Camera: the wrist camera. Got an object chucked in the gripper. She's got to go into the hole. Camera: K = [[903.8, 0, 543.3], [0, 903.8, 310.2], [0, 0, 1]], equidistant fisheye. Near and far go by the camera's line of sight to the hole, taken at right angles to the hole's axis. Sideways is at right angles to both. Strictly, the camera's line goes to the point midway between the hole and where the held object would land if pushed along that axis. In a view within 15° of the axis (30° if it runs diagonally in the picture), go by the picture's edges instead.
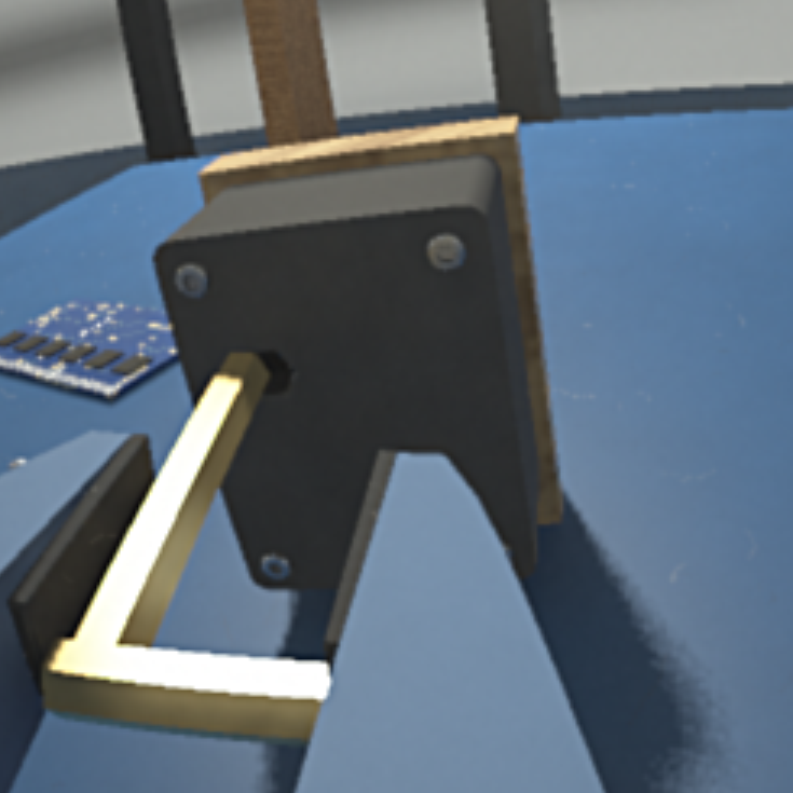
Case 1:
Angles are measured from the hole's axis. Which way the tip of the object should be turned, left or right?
It should be turned to the right.
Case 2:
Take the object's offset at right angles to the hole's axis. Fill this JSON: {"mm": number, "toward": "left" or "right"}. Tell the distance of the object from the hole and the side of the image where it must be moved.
{"mm": 3, "toward": "right"}
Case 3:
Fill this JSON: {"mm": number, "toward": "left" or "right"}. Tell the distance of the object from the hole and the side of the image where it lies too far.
{"mm": 3, "toward": "left"}
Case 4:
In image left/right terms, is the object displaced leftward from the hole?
Yes
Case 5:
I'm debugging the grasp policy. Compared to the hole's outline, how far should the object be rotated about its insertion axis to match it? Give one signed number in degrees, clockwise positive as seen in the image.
-9°
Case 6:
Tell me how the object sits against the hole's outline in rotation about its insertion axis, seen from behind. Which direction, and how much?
Clockwise, 9 degrees
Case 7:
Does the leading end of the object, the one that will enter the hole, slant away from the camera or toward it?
away
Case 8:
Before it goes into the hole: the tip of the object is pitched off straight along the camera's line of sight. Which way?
Away from the lens
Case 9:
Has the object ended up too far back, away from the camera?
No
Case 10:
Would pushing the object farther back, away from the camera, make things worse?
No
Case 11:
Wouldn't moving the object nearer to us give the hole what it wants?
No
